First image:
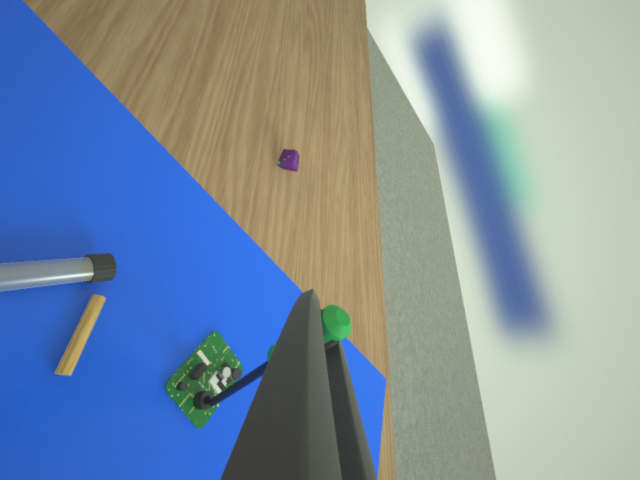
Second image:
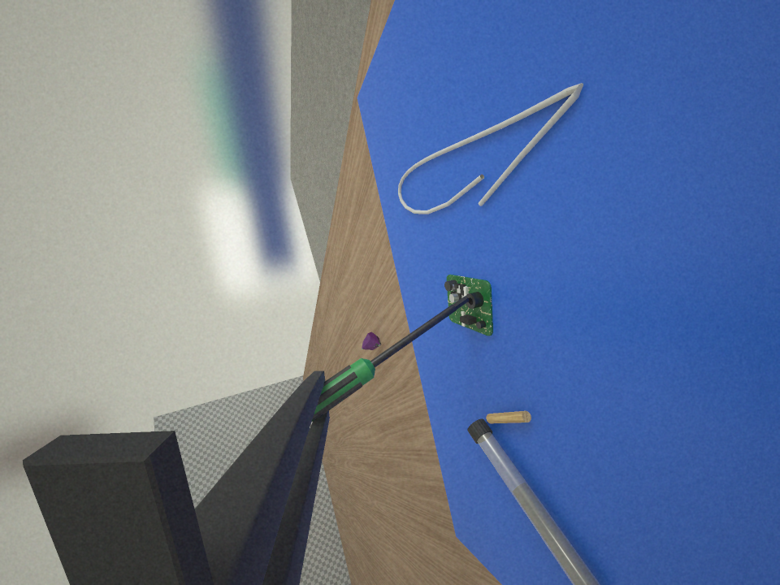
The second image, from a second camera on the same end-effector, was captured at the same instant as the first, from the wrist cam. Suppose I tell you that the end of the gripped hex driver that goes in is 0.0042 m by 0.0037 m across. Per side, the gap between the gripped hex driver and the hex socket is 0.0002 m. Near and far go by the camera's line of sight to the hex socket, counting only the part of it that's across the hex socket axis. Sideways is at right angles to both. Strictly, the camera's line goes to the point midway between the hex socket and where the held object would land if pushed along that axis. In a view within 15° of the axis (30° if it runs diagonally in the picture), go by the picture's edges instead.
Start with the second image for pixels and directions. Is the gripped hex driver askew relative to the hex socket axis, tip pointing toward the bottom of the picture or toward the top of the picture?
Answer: up
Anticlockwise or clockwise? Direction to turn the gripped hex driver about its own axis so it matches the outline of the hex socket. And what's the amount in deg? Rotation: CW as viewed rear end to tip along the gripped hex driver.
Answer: Can't tell exactly from this view: probably between 10° clockwise and 22° anticlockwise. I'd look again from closer, or from another side.
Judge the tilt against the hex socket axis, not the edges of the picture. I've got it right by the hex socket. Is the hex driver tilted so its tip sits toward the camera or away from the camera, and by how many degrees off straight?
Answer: Tip toward the camera, 7°
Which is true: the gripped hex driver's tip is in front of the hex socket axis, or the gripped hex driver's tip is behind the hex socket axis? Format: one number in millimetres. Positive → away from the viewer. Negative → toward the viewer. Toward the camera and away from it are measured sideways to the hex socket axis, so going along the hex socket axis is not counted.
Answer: -0.6
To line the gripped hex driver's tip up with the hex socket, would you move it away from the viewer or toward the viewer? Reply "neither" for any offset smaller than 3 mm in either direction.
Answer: neither
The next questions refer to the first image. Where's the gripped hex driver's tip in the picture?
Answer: [212, 402]
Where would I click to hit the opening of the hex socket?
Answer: [207, 400]
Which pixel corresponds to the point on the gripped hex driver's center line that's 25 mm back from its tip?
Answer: [232, 389]
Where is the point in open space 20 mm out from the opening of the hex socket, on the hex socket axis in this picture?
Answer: [232, 399]
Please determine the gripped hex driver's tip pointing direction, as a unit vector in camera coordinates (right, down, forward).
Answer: [-0.59, 0.55, 0.59]
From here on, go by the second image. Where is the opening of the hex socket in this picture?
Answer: [470, 301]
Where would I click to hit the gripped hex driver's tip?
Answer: [467, 298]
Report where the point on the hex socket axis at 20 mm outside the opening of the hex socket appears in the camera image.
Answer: [441, 308]
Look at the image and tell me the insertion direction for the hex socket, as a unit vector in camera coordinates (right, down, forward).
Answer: [0.91, -0.18, 0.38]
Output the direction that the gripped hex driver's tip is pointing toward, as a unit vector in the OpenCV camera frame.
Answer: [0.81, -0.51, 0.27]
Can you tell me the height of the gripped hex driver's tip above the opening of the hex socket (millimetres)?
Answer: 2.1
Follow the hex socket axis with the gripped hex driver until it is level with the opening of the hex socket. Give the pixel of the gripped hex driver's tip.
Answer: [469, 297]
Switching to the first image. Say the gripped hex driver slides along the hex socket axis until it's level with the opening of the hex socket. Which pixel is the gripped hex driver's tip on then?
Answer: [209, 402]
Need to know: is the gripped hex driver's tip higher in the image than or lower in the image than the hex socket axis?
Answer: lower
